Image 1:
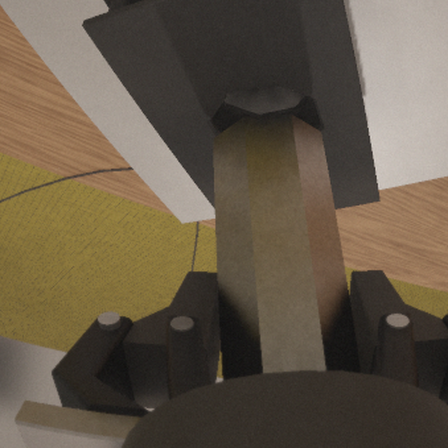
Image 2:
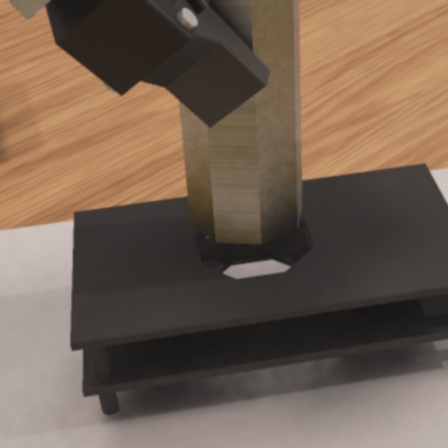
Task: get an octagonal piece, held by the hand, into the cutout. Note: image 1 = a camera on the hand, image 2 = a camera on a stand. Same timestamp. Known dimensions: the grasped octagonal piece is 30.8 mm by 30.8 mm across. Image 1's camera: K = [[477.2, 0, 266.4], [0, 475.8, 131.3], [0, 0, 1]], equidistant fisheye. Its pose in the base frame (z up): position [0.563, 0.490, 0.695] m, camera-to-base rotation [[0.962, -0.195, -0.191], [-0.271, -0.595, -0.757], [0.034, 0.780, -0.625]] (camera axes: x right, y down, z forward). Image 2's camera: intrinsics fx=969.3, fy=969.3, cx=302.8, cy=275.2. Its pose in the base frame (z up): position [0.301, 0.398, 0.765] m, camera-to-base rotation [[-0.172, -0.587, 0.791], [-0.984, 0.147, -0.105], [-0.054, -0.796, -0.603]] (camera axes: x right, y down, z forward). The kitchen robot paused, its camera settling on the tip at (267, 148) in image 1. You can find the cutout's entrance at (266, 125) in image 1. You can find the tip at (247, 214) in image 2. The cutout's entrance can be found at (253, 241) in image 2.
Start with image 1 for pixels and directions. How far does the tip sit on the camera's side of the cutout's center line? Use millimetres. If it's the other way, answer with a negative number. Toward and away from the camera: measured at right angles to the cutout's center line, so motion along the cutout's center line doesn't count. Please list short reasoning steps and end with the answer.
Image 1: tip at (267, 148), cutout at (266, 125)
Image 2: tip at (247, 214), cutout at (253, 241)
Let g be the gap along the axis, d the offset away from image 1's camera, and s the offset to the right in image 1
s ≈ -0.1 mm
In image 1 it looks 6.7 mm out along the axis: 0.77 g + 0.64 d = 6.7
In image 2 it looks -1.0 mm across the axis (right is positive): 0.98 d + 0.17 s = -1.0
Solving: g = 9.5 mm, d = -1.0 mm
So: 1.0
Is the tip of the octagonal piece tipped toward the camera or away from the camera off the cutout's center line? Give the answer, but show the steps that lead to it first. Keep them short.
Tip at (267, 148)
50 mm back along its center line: (284, 315)
If it were straight, that would be at (274, 313)
The difference has a component of 2.2 px away from the camera
At about 1.15 px/mm, that's 2.2 / 1.15 = 1.9 mm
Its rear end leans asin(1.9 / 50) = 2° that way, so its tip points toward the camera
So: Toward
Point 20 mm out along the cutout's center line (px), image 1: (269, 179)
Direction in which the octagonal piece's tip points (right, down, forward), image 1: [-0.08, -0.80, 0.59]
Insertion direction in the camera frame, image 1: [-0.03, -0.78, 0.63]
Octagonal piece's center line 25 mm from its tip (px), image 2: (242, 136)
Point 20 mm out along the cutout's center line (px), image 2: (247, 183)
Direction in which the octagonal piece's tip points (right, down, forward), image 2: [0.01, 0.82, 0.57]
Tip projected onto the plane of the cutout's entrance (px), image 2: (249, 241)
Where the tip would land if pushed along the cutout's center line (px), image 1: (266, 123)
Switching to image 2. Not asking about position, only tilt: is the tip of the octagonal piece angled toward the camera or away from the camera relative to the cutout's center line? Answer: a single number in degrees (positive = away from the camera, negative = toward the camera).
-2
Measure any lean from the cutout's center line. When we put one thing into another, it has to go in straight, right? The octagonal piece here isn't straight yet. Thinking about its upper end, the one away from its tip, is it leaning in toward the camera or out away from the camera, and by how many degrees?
Out away from the camera, 2 degrees.
